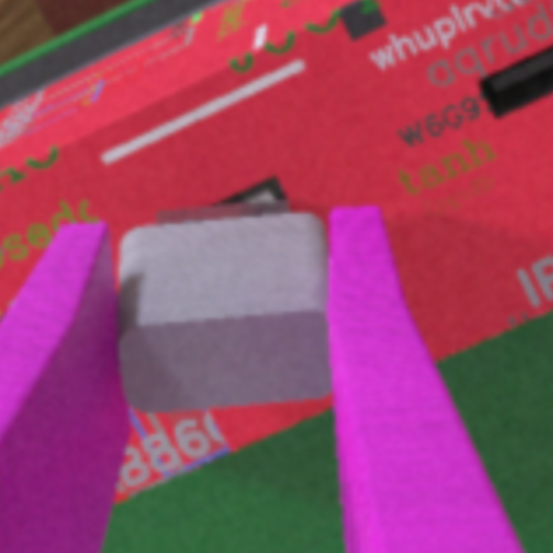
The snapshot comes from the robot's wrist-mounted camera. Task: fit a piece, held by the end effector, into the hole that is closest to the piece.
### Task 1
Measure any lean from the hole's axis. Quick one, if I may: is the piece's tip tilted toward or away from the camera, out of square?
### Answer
Toward
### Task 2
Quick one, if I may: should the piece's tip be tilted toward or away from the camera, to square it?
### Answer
Away
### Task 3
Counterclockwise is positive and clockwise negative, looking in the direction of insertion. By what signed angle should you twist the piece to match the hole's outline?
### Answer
+23°
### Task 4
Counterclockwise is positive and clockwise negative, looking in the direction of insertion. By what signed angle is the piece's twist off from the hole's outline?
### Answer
-23°
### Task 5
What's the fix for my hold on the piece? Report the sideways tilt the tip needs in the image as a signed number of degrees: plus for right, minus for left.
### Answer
5°
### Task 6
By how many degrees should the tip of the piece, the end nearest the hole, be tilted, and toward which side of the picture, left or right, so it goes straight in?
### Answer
5° to the right
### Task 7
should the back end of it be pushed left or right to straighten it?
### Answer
left
